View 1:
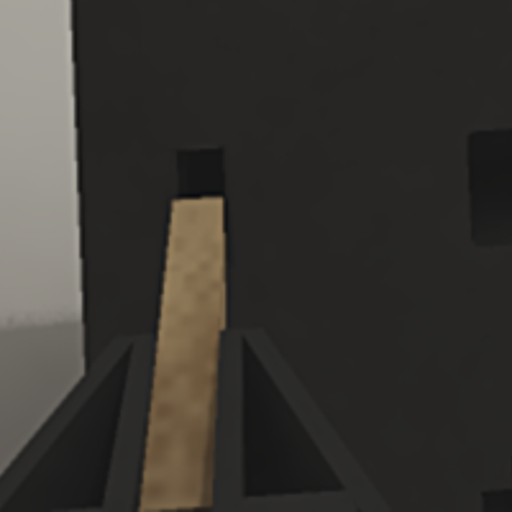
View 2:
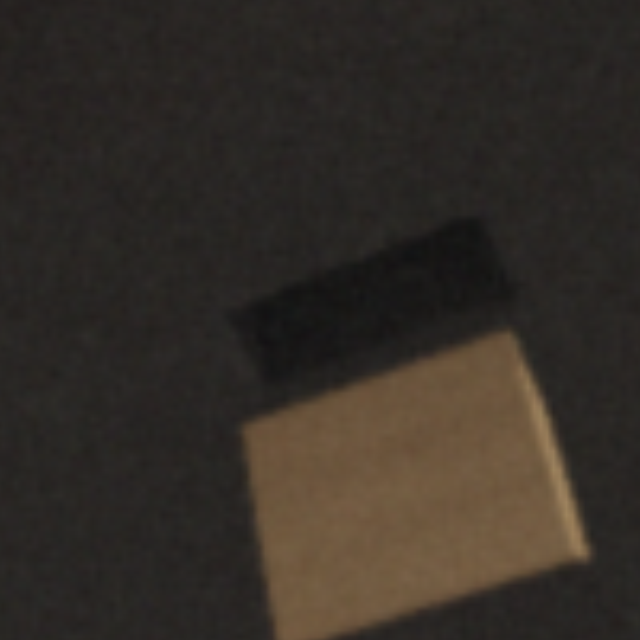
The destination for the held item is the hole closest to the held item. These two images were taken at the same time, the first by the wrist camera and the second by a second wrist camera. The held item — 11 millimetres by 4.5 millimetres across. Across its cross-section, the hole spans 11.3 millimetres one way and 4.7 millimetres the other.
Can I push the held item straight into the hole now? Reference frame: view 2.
Yes. It's lined up and straight, so push it straight in.
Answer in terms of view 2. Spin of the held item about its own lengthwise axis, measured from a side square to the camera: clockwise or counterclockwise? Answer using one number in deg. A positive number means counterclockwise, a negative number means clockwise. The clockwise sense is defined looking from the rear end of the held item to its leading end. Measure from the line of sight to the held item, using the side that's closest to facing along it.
9.5
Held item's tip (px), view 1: (199, 260)
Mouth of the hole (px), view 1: (202, 209)
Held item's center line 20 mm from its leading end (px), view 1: (187, 461)
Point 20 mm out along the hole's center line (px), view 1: (191, 379)
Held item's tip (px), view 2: (392, 418)
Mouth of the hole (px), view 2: (370, 311)
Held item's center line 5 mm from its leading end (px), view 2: (411, 501)
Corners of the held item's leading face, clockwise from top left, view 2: (241, 425), (508, 330), (544, 411), (282, 502)
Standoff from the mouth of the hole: 7.0 mm
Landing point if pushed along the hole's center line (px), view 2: (369, 312)
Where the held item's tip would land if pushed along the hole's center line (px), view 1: (202, 210)
